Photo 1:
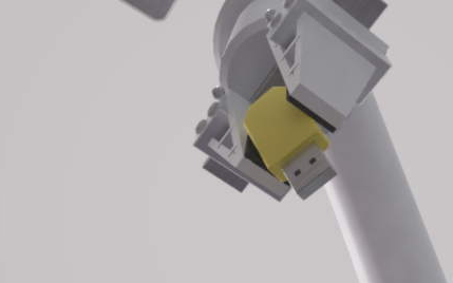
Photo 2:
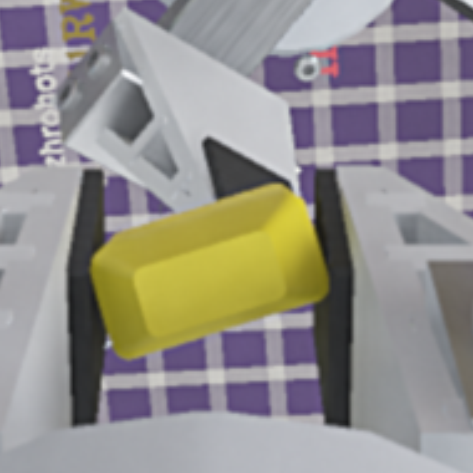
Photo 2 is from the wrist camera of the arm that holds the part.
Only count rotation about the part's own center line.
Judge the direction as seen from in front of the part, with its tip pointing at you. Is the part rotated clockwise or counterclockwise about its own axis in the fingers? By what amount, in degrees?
clockwise, 16.8°
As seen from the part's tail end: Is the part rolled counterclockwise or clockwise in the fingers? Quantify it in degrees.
counterclockwise, 16.8°
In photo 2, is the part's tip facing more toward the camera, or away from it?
away
